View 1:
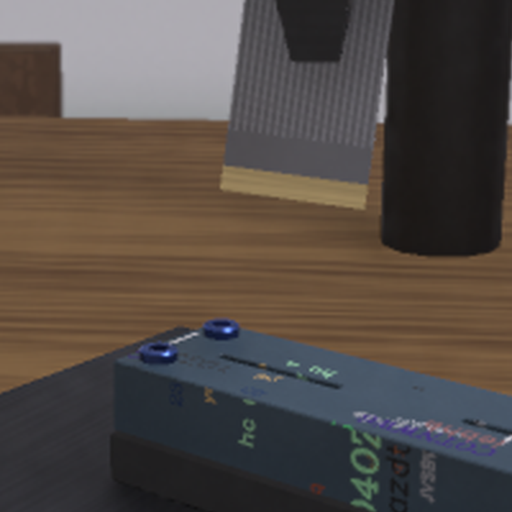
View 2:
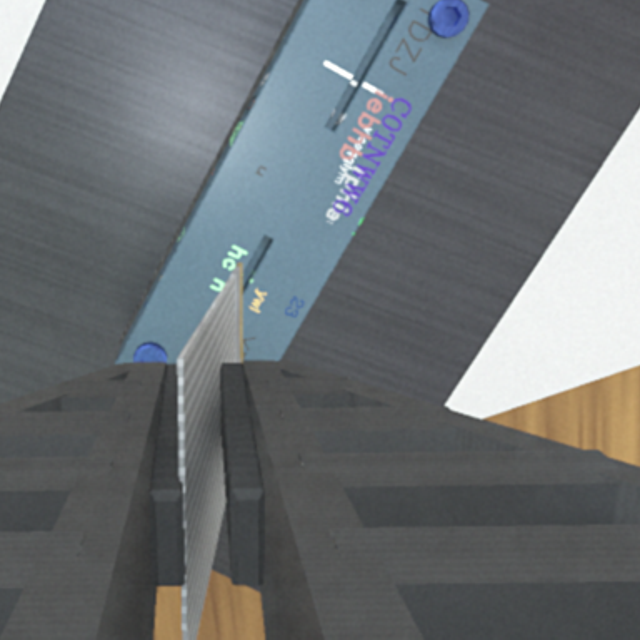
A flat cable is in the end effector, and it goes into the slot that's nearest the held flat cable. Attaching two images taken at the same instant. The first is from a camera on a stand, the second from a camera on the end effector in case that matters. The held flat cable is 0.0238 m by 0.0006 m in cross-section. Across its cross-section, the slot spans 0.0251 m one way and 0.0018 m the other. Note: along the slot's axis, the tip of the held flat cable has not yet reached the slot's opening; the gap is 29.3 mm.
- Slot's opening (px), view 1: (278, 370)
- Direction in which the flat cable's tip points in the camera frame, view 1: [-0.12, 0.98, 0.18]
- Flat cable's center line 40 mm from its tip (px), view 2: (194, 485)
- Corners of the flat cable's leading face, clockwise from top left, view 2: (238, 264), (242, 264), (243, 421), (239, 421)
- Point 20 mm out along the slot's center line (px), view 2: (245, 331)
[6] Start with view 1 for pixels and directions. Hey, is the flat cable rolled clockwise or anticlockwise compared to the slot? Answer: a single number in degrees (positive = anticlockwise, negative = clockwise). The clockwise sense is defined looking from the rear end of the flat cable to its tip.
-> 28.9
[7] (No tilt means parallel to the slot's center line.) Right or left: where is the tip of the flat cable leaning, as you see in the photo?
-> left
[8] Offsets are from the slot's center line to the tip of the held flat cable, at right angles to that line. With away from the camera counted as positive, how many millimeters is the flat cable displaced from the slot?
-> 1 mm
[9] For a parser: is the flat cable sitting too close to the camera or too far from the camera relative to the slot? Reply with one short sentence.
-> It is too far from the camera.
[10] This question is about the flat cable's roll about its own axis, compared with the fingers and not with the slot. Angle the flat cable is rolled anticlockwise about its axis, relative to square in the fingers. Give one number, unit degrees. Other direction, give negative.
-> -0.4
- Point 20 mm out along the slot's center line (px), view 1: (280, 256)
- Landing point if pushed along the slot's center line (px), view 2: (230, 287)
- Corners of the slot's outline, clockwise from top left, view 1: (216, 356), (223, 353), (343, 385), (336, 388)
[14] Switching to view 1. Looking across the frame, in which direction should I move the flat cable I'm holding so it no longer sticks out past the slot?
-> To the left.
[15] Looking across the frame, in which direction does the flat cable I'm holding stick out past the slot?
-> To the right.
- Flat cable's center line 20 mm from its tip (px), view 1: (308, 76)
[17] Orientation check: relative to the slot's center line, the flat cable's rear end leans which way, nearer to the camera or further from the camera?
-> Further
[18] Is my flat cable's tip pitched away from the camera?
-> No.
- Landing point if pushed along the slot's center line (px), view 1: (287, 368)
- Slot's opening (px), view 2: (237, 294)
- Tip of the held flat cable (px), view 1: (291, 199)
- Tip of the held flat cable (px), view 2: (240, 344)
